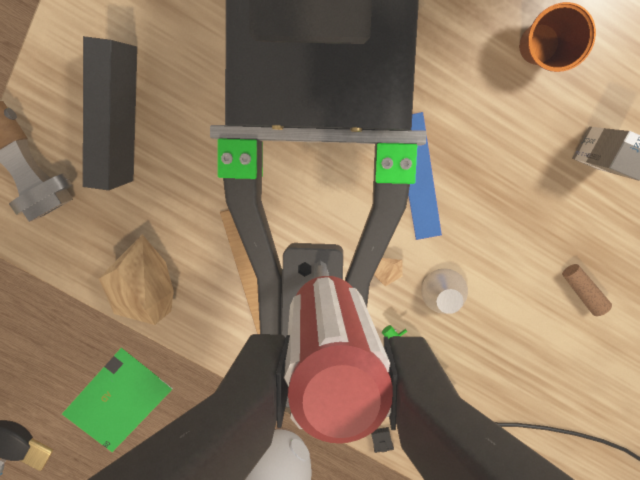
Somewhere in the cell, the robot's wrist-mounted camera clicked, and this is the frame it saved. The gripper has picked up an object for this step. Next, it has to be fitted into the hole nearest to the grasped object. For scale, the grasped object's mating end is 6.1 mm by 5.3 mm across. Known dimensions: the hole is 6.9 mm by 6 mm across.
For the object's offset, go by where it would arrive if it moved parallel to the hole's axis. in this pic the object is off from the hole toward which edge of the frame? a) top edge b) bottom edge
a
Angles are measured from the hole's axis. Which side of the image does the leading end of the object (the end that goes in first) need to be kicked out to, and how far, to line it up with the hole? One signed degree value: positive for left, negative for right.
-5°
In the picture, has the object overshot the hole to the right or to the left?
It has overshot to the right.
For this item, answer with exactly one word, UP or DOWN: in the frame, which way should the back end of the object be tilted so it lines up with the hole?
UP
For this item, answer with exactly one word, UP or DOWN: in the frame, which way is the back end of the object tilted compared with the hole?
DOWN
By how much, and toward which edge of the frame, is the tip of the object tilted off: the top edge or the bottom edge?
2° toward the top edge
